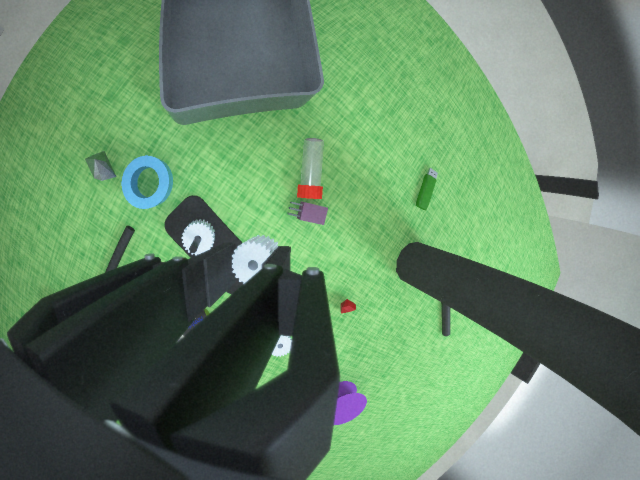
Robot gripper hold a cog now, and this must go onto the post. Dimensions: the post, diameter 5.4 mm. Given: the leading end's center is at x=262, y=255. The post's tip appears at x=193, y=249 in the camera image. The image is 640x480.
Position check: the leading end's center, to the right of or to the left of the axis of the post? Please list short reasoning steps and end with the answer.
Leading end at x=262, y=255, post at x=193, y=249
Gap along the axis ≈ 15.5 mm
Pushed straight on, it lands at x=259, y=249
Its miss has a component of 66.3 px to the right
Scale that way ≈ 1.49 px/mm
Offset = 66.3 / 1.49 = 44.5 mm
=> right
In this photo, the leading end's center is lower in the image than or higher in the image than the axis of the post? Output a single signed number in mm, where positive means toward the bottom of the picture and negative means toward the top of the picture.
4.1
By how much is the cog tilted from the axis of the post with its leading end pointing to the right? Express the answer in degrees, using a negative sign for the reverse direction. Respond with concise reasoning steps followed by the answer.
Leading end at x=262, y=255
20 mm back along its center line: x=253, y=264
If it were straight, that would be at x=268, y=265
The difference has a component of 14.0 px to the left
At about 1.81 px/mm, that's 14.0 / 1.81 = 7.7 mm
Its rear end leans asin(7.7 / 20) = 23° that way, so its leading end points to the right
=> 23
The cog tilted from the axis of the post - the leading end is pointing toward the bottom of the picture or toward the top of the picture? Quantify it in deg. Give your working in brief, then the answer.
Leading end at x=262, y=255
20 mm back along its center line: x=253, y=264
If it were straight, that would be at x=268, y=265
The difference has a component of 1.3 px toward the top of the picture
At about 1.75 px/mm, that's 1.3 / 1.75 = 0.7 mm
Its rear end leans asin(0.7 / 20) = 2° that way, so its leading end points toward the bottom of the picture
=> 2 deg down
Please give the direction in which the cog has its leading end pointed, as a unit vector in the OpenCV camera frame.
[0.03, -0.18, 0.98]
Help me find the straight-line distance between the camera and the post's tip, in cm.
17.4 cm
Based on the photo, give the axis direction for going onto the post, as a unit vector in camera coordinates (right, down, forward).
[-0.36, -0.20, 0.91]
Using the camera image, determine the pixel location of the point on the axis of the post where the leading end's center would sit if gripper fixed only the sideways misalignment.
x=190, y=255
